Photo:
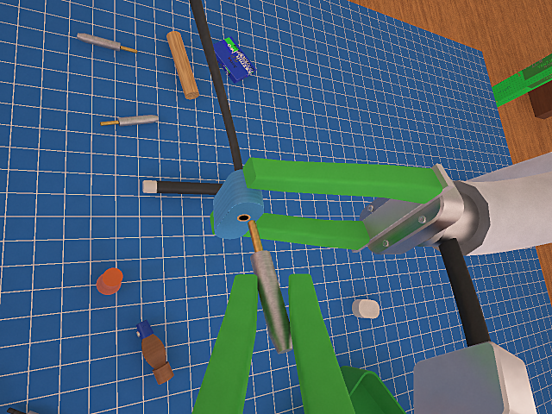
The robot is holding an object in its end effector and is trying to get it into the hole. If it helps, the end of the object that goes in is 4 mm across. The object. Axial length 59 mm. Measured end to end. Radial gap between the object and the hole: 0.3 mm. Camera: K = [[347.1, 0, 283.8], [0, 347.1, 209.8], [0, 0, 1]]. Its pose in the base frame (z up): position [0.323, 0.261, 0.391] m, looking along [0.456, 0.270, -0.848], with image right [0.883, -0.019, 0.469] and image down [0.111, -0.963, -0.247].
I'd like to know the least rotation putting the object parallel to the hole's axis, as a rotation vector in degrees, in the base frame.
[3, -2, -6]
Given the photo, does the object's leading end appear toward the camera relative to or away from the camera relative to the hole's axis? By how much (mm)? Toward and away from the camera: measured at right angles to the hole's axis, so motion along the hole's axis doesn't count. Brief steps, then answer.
Tip at (251,221), hole at (243,217)
Gap along the axis ≈ 4.7 mm
Pushed straight in, it lands at (250,213)
Its miss has a component of 4.1 px toward the camera
Scale that way ≈ 1.11 px/mm
Offset = 4.1 / 1.11 = 3.7 mm
Answer: 3.7 mm toward
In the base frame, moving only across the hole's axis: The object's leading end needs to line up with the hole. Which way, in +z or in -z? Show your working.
Move right ≈ -3.3 mm, along [0.91, 0.10, 0.40]
Move away from the camera ≈ 3.7 mm, along [0.41, -0.29, -0.86]
z: -3.3 × 0.4 + 3.7 × -0.86 = -4.5 mm
Answer: -z
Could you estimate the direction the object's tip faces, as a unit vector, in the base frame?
[-0.09, 0.93, -0.36]
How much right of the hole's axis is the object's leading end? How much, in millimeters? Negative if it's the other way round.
+3.3
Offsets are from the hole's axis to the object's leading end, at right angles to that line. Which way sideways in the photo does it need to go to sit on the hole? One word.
left
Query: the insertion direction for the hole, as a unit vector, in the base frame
[0.03, 0.95, -0.31]
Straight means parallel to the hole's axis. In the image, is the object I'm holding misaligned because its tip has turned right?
No
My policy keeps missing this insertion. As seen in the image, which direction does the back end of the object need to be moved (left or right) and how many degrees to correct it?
Left, 7 degrees
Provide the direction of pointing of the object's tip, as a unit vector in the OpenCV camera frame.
[-0.27, -0.81, 0.52]
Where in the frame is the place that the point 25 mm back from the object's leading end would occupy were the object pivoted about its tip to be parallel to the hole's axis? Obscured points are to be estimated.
(256,271)
